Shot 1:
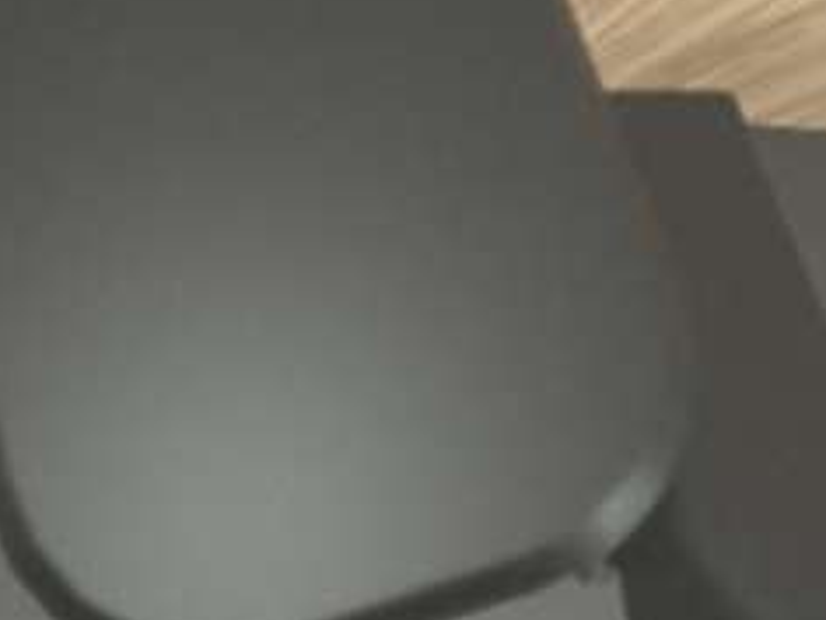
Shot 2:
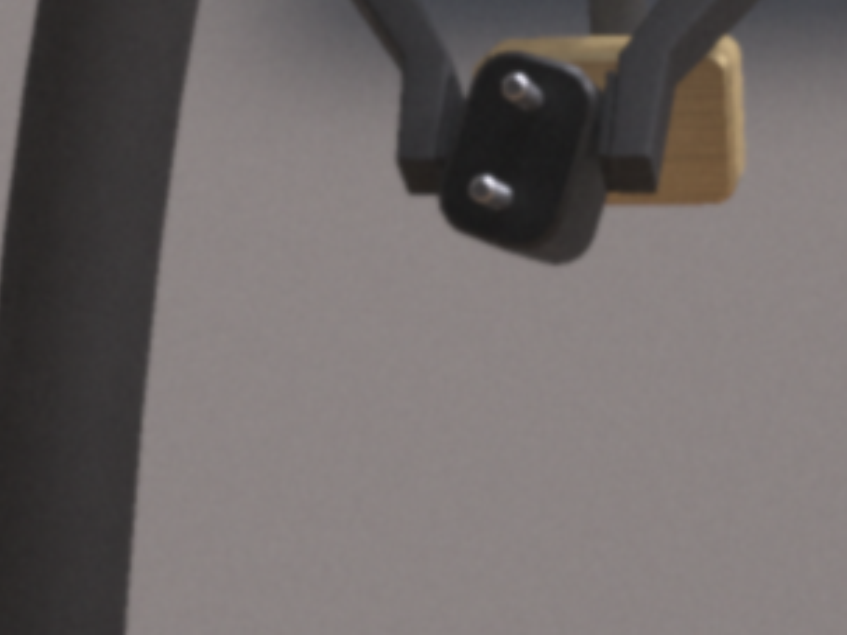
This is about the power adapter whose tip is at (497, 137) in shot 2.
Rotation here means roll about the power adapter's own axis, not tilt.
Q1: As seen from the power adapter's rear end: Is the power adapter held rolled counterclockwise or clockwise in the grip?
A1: Counterclockwise

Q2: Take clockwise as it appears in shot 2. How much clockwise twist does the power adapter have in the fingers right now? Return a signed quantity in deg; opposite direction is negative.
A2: 17

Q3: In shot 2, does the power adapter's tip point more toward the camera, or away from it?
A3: Toward

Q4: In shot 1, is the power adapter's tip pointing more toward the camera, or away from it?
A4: Away
